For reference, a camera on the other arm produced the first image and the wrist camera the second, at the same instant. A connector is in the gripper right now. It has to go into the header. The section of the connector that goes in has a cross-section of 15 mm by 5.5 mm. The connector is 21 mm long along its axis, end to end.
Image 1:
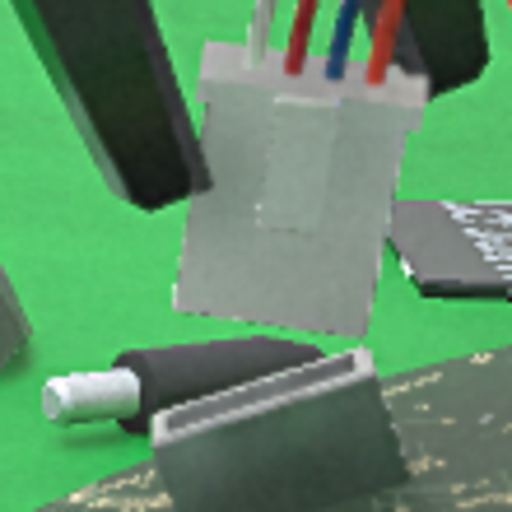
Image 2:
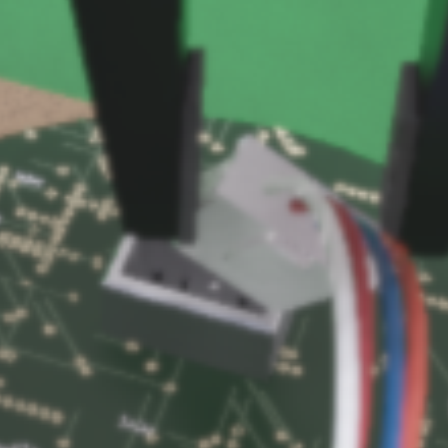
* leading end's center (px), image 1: [270, 308]
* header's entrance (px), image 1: [259, 393]
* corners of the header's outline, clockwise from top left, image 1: [164, 413], [352, 352], [356, 371], [165, 433]
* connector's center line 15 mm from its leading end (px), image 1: [300, 143]
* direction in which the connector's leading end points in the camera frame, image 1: [-0.02, 0.80, 0.59]
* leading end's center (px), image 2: [228, 250]
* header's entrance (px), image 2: [200, 273]
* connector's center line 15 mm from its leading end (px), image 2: [284, 226]
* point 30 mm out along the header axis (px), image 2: [211, 71]
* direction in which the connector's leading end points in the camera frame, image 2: [-0.42, 0.16, 0.89]
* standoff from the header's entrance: 6.5 mm
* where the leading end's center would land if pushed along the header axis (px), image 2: [225, 289]
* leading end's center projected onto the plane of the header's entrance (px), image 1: [296, 384]

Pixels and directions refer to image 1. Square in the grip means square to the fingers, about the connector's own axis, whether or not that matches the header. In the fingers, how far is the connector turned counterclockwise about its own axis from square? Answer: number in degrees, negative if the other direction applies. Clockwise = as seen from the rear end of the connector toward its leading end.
-27

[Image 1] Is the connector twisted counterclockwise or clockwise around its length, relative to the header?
clockwise

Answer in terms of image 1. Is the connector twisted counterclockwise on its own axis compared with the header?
no

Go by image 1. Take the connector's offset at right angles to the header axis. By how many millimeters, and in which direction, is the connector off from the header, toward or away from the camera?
1.2 mm toward the camera

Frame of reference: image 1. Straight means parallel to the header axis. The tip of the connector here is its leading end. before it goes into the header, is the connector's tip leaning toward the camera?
no

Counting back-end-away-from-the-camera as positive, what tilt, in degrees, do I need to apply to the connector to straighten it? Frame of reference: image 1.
23 degrees

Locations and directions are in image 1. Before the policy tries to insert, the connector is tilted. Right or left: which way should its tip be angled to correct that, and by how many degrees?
Right, 24 degrees

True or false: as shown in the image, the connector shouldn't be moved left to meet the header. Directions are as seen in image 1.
False

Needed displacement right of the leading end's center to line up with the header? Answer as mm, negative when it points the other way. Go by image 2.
-2.6

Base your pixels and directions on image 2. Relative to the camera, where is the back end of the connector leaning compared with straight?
Toward the camera
